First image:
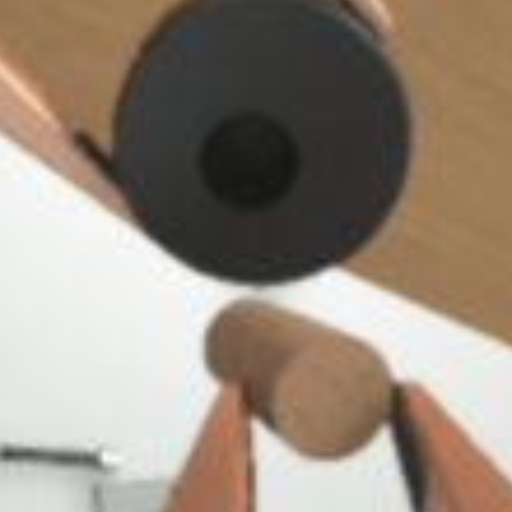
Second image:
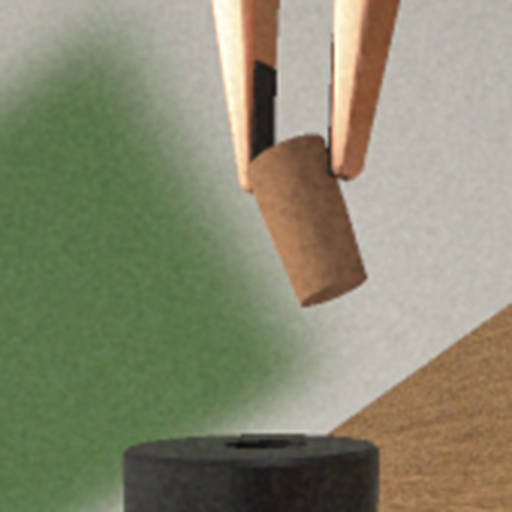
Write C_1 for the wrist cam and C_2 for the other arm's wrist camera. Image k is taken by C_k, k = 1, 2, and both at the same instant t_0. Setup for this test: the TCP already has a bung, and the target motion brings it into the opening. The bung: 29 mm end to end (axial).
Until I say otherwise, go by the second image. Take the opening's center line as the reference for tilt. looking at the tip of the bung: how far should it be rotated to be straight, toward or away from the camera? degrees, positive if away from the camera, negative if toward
+9°
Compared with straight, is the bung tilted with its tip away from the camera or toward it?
It's tilted with its tip toward the camera.
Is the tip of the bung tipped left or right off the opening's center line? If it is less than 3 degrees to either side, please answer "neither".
right
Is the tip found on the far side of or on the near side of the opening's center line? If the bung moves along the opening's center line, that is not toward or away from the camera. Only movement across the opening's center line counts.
far side
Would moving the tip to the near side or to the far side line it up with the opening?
near side
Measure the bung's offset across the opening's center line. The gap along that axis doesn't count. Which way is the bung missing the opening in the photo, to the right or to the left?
It's missing it to the right.
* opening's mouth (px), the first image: (248,161)
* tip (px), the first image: (247,344)
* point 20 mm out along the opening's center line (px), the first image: (252,189)
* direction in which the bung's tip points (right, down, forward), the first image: [-0.36, -0.25, 0.90]
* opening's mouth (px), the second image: (266,444)
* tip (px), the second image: (333,291)
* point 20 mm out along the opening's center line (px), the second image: (265,337)
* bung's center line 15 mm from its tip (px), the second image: (308,222)
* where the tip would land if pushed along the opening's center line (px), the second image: (333,435)
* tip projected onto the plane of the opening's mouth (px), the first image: (242,286)
